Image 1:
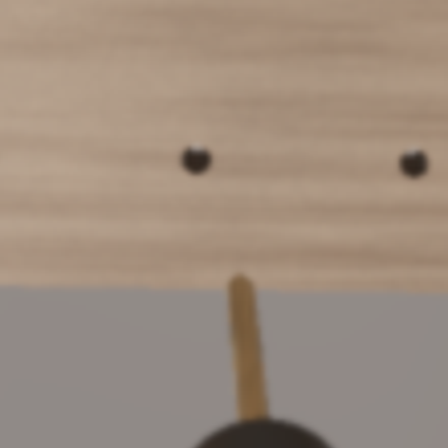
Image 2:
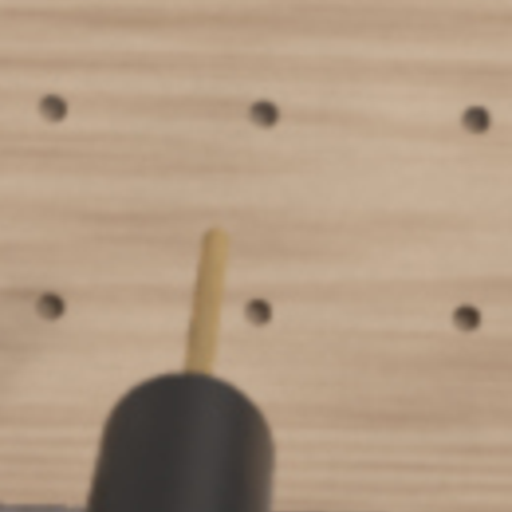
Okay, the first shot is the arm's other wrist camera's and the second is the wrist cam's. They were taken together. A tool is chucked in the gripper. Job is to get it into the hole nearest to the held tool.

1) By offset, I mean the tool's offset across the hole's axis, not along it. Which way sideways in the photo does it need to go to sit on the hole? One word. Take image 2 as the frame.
right
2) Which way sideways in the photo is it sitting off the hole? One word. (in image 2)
left
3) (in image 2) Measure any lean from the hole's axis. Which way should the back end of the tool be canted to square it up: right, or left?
It should be canted right.
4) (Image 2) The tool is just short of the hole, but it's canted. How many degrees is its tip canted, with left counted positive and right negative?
-3.3°
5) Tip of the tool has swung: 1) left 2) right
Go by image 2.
2
